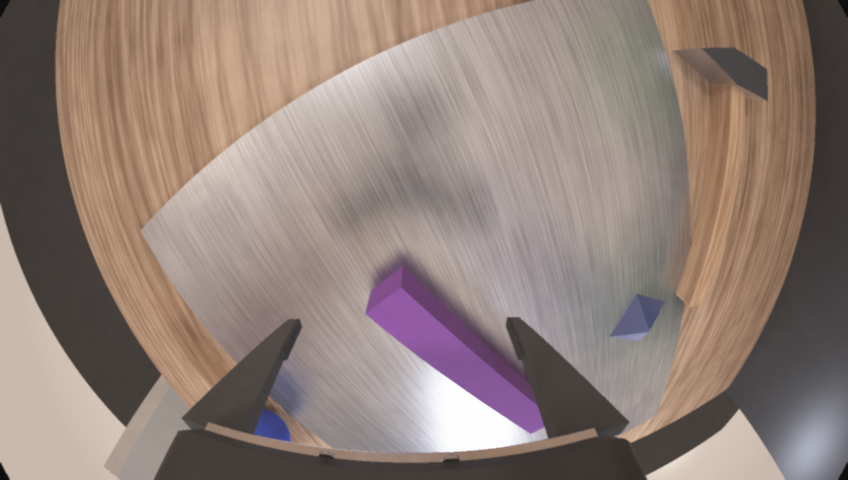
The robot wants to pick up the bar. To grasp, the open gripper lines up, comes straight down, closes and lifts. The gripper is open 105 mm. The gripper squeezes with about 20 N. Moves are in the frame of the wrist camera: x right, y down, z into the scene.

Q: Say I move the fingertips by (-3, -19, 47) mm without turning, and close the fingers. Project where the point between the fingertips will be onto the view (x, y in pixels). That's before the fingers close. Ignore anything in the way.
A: (402, 276)

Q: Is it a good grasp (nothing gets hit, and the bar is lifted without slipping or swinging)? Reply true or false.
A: false
